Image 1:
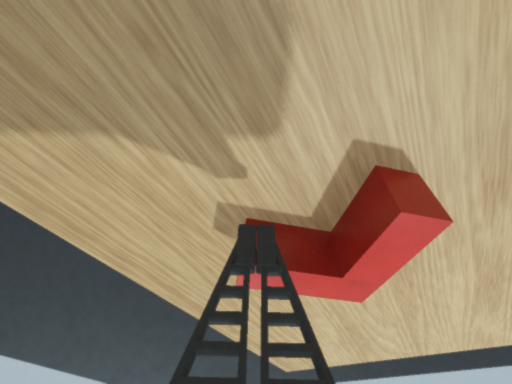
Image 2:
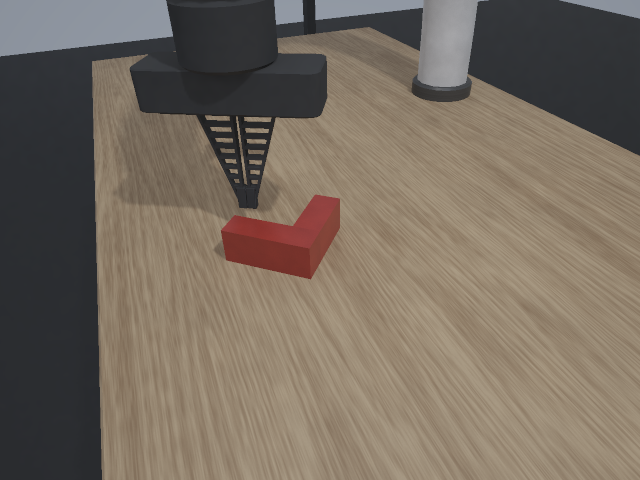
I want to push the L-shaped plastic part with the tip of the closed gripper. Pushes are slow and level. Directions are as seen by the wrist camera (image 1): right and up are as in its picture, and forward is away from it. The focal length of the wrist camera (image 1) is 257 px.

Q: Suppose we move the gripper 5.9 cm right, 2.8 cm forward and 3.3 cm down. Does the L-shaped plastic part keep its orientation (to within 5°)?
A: Yes
